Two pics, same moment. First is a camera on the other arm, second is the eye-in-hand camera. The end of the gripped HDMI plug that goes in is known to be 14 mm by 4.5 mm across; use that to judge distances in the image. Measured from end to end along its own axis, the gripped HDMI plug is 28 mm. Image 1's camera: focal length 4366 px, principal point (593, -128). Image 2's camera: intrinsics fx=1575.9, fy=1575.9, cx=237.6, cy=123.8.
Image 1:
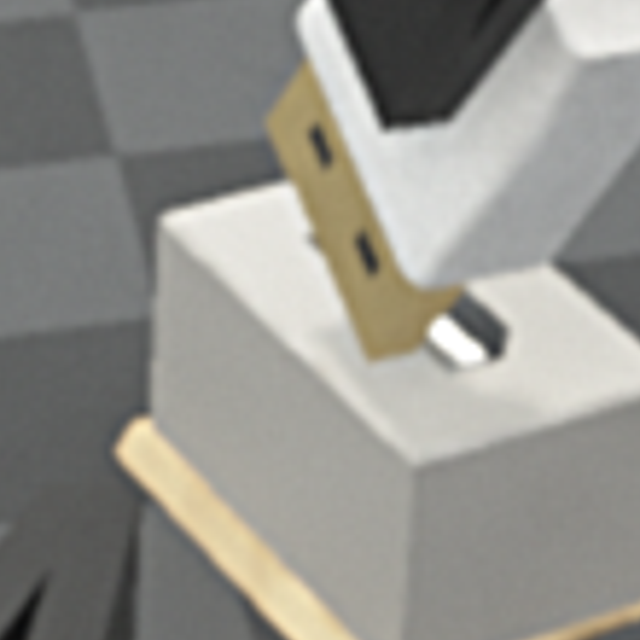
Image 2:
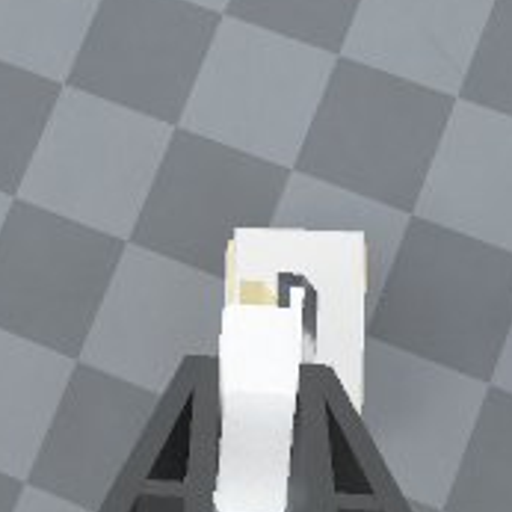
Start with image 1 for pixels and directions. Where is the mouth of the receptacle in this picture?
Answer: (416, 292)
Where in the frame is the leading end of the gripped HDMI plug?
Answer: (352, 236)
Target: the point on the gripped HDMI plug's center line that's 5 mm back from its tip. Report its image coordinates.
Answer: (389, 185)
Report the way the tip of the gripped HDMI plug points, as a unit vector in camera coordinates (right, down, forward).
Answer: [-0.40, 0.56, 0.73]
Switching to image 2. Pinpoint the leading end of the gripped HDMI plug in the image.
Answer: (254, 335)
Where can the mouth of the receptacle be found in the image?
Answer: (295, 332)
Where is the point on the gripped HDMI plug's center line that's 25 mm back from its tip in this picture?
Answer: (254, 438)
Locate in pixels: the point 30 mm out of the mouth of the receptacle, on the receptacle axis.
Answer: (294, 299)
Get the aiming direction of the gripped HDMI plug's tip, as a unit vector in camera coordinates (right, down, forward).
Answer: [0.01, -0.29, 0.96]
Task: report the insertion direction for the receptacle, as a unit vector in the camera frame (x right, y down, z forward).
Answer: [0.04, 0.24, 0.97]
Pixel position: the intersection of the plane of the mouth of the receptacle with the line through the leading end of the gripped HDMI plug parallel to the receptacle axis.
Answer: (255, 340)
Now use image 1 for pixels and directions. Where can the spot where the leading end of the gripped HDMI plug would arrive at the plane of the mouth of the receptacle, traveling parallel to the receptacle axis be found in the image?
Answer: (346, 325)
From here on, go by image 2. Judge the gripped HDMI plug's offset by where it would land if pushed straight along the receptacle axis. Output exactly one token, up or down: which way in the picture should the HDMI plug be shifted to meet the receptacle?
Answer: up
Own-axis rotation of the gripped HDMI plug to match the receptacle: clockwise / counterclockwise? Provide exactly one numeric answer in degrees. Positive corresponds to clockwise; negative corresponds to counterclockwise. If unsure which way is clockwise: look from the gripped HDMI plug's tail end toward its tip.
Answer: -2.4
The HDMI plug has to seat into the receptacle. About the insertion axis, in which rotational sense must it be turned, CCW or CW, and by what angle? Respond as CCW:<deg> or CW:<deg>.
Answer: CCW:2.4
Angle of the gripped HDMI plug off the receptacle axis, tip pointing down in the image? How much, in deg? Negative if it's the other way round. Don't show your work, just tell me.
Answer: -31.1
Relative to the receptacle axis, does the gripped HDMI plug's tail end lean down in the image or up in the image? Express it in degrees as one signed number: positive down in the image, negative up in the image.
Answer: 31.1
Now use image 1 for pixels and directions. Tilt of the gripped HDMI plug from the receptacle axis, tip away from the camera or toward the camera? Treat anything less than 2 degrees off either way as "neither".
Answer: Away
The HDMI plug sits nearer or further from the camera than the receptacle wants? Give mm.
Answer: Nearer, 4 mm.
